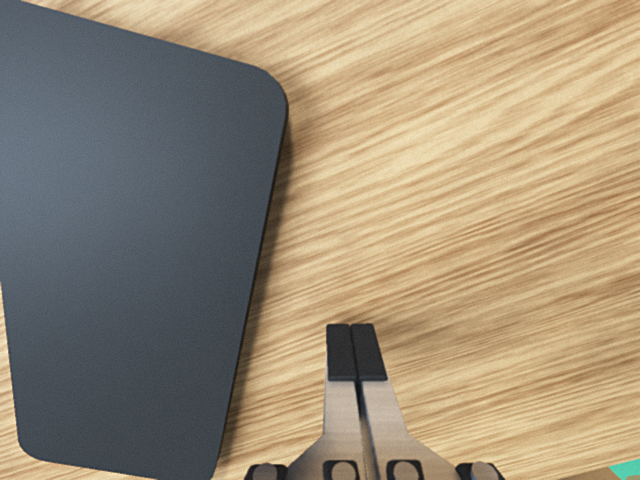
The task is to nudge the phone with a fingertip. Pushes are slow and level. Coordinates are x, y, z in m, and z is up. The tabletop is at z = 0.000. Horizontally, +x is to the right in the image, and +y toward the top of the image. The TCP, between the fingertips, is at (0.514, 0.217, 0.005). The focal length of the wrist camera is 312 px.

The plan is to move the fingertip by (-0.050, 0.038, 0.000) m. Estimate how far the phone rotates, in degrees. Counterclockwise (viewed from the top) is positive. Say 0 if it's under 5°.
19
